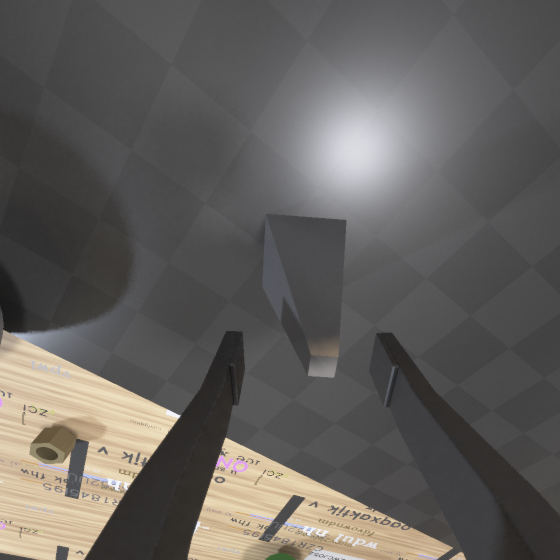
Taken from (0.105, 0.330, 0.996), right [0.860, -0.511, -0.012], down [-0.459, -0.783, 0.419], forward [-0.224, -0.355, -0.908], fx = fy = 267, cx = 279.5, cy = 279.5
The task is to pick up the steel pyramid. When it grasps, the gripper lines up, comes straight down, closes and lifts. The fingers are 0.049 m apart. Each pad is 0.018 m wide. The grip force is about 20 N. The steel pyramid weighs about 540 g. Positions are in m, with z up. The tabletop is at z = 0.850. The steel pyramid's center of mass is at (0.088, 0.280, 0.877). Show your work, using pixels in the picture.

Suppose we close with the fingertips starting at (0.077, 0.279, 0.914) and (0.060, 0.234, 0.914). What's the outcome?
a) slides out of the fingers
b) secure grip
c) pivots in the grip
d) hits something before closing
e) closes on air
Open fingertips: (287, 329) and (305, 419)
Their height above the table: 0.064 m
Way in: a finger hits the steel pyramid at (318, 375).
Answer: d
